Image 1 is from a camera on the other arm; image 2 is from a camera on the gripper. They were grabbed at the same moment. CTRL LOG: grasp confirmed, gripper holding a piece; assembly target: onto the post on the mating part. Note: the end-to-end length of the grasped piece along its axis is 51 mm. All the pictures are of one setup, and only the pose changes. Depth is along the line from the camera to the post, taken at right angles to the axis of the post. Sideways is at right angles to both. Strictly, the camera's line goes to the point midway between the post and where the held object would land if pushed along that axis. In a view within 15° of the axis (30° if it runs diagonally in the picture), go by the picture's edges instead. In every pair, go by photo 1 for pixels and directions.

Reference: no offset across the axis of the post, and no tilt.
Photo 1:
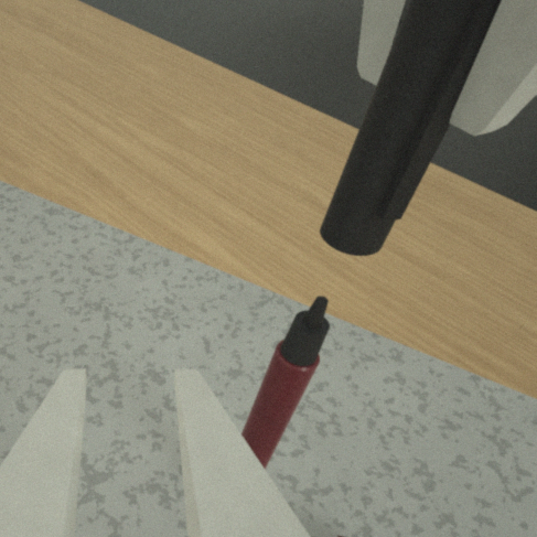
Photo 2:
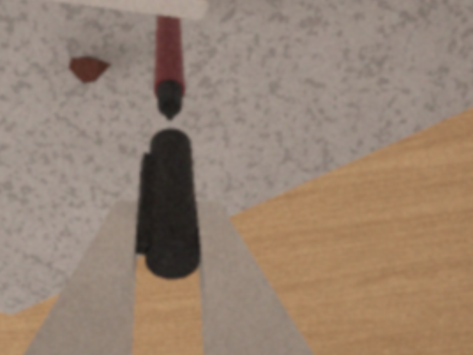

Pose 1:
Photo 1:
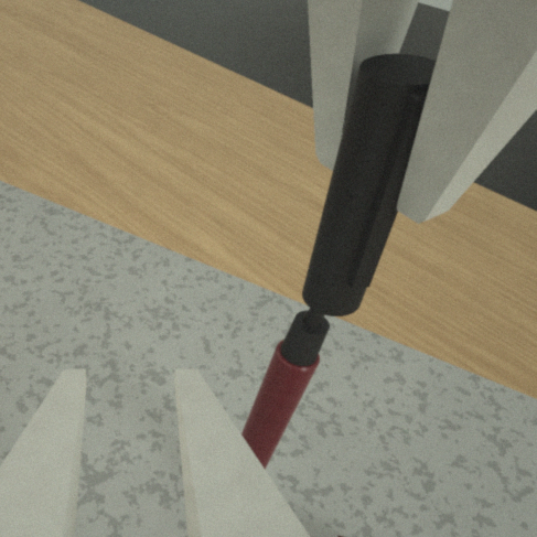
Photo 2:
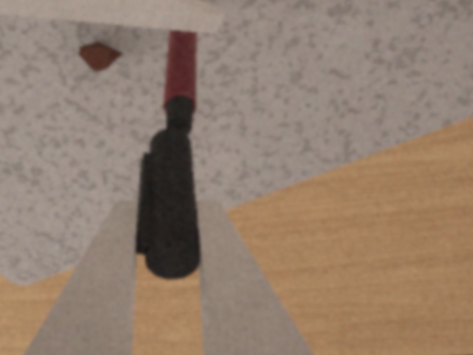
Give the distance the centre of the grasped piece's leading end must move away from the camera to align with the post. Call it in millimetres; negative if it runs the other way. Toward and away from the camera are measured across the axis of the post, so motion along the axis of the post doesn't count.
+2
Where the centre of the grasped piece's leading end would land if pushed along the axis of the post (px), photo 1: (326, 306)

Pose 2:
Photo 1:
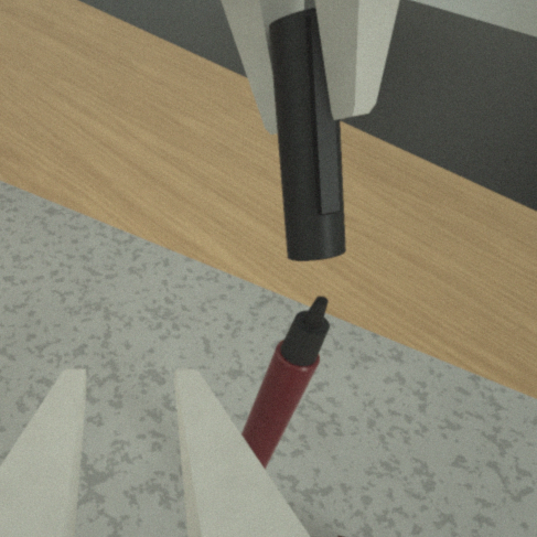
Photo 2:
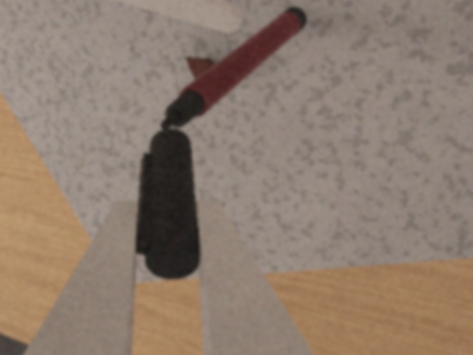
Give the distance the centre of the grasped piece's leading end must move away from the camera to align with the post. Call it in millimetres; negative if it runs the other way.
-5
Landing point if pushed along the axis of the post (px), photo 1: (305, 280)
